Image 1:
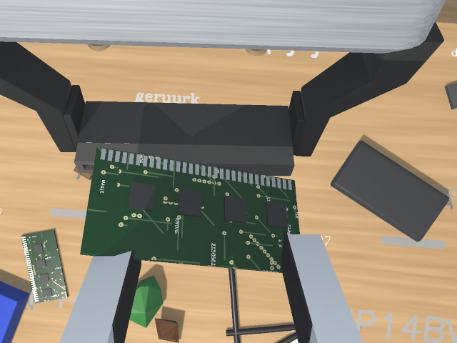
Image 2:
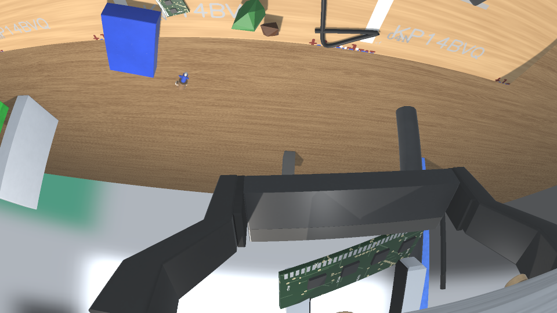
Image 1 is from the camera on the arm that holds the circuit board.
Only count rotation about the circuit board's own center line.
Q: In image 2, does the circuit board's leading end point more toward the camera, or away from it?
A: toward
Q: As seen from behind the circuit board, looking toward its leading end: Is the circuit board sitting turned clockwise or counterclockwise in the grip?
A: clockwise
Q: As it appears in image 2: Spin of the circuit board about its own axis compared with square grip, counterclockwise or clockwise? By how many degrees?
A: 18° counterclockwise
